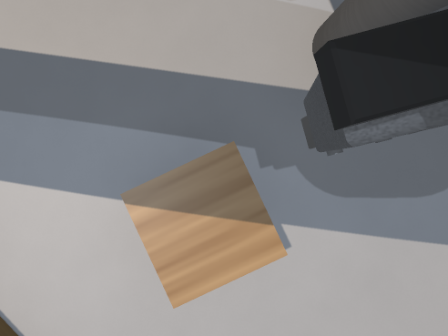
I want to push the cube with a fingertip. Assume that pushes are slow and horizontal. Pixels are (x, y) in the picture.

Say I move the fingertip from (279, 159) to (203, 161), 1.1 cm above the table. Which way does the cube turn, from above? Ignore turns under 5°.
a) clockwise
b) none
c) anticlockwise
c
